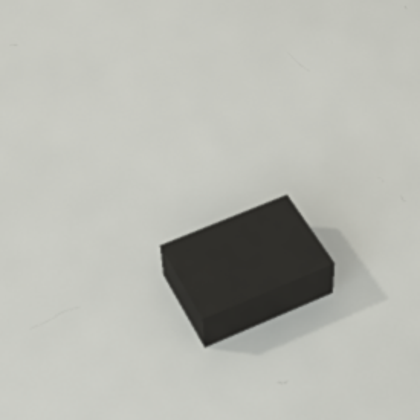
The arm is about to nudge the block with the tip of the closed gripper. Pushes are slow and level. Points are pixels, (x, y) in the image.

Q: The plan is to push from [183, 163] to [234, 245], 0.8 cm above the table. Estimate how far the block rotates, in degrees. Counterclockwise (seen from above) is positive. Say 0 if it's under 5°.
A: 0
